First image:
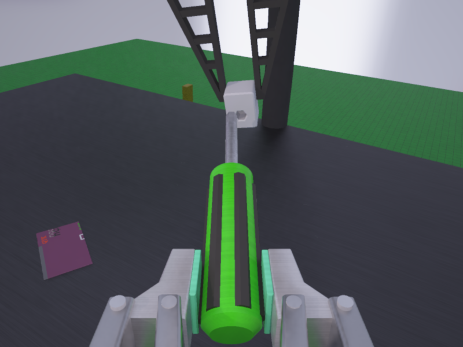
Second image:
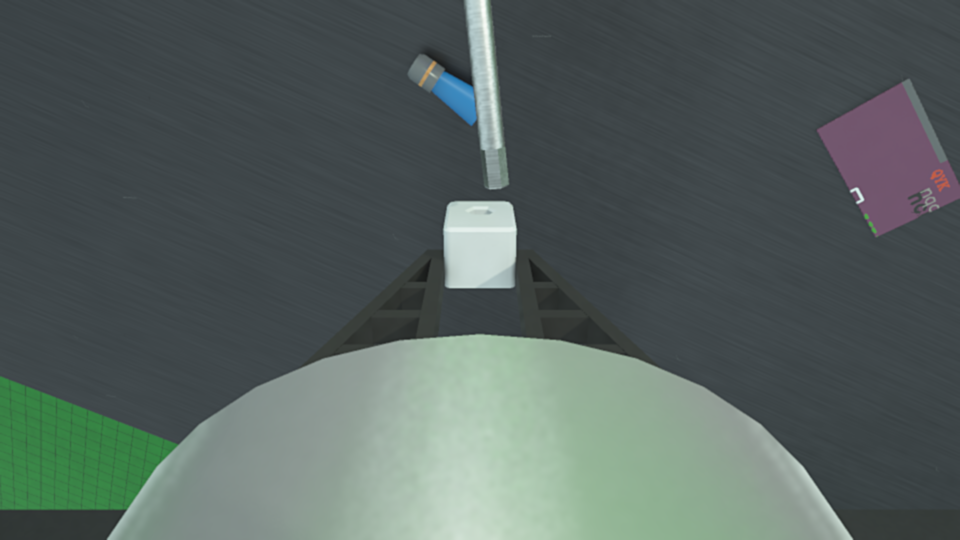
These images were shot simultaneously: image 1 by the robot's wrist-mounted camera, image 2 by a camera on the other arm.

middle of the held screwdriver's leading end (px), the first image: [231, 115]
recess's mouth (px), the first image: [240, 116]
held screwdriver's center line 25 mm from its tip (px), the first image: [231, 142]
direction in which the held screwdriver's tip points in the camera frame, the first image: [0.00, -0.69, 0.73]
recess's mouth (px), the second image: [480, 210]
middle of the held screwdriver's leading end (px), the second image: [496, 186]
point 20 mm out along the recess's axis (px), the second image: [480, 135]
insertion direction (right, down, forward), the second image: [0.00, 0.92, 0.38]
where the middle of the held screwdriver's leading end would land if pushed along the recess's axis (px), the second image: [496, 216]
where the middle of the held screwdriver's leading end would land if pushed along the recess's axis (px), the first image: [233, 108]
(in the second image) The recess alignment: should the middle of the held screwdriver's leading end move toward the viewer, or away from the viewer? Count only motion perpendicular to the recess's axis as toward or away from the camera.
away
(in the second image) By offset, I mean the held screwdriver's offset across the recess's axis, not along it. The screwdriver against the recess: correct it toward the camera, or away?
away
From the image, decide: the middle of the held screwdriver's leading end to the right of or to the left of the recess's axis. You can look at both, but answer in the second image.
right
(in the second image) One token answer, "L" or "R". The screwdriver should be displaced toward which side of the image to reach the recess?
L
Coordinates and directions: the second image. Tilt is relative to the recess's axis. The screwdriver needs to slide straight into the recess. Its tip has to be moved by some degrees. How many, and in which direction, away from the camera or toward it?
3 degrees, away from the camera.
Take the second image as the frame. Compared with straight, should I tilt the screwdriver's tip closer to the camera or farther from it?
Farther from the camera.
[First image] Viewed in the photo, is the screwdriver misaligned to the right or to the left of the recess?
Left
